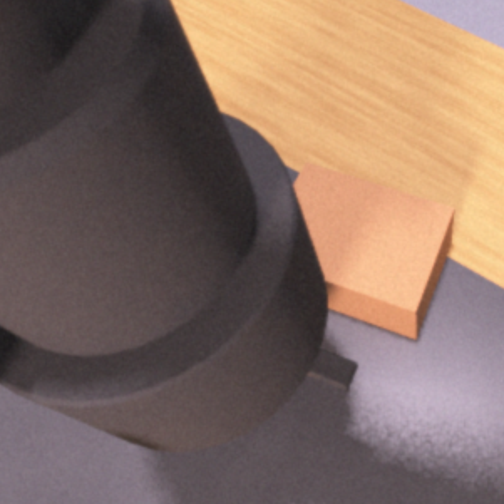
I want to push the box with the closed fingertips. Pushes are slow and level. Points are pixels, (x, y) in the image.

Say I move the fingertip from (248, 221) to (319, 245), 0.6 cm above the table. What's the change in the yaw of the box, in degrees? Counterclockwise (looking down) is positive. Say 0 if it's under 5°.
0
